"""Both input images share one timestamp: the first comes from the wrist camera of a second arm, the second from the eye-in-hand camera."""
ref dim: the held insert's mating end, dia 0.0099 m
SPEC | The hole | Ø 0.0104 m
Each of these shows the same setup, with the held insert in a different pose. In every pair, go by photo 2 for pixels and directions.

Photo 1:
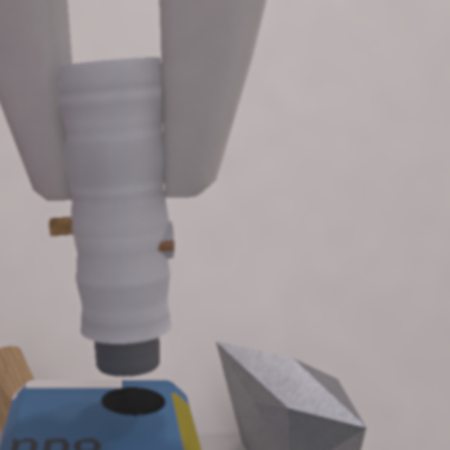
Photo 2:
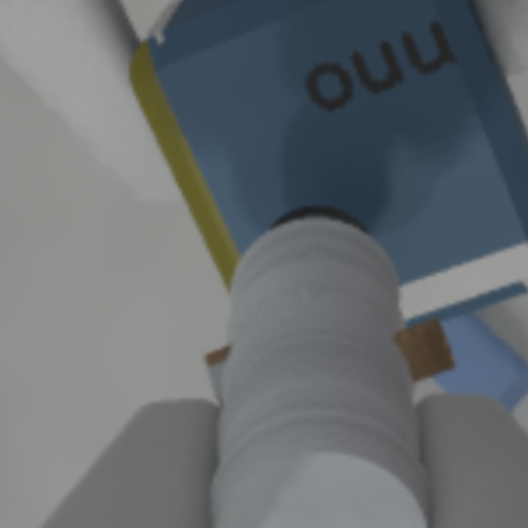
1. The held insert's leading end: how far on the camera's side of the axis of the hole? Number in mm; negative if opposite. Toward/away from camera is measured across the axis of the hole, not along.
+2
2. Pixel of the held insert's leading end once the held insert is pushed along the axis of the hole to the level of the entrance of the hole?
x=320, y=235

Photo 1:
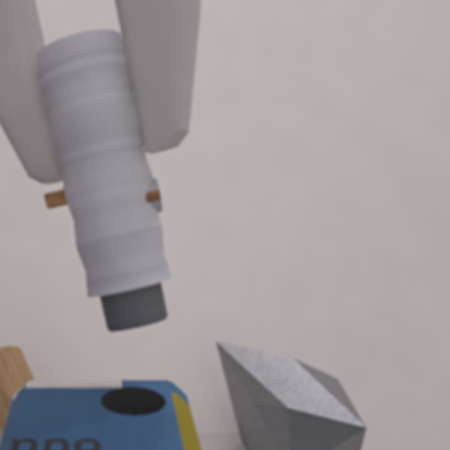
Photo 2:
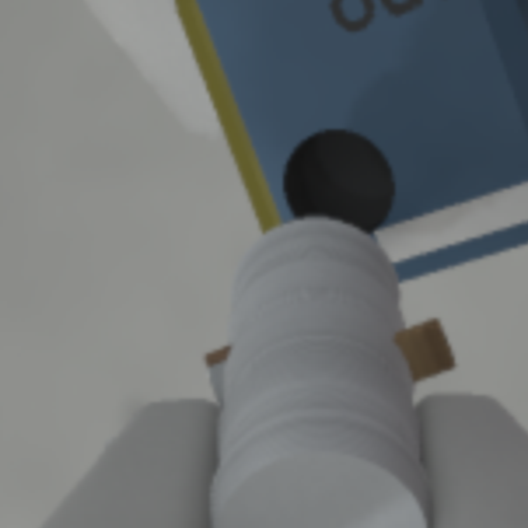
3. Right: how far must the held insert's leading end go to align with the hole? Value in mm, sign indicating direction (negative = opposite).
-1
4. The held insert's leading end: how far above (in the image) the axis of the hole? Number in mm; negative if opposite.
-4
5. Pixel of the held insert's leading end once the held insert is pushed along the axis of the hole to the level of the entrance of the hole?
x=349, y=235

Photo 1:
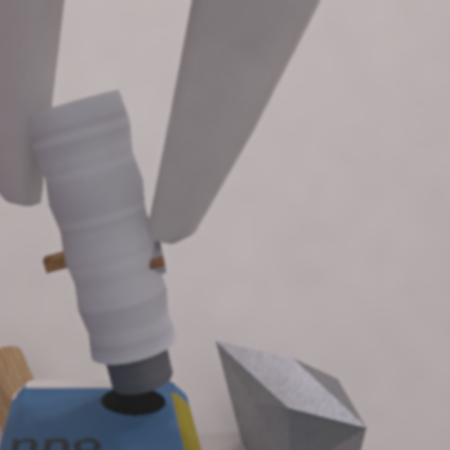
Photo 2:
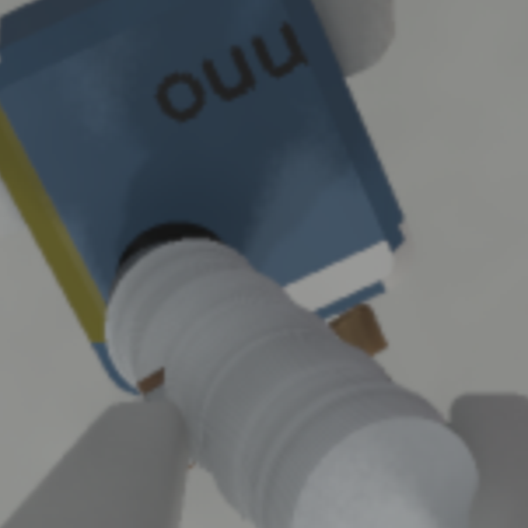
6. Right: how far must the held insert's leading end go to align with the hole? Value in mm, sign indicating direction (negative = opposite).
+1
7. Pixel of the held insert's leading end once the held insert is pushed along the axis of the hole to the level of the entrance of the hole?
x=159, y=280
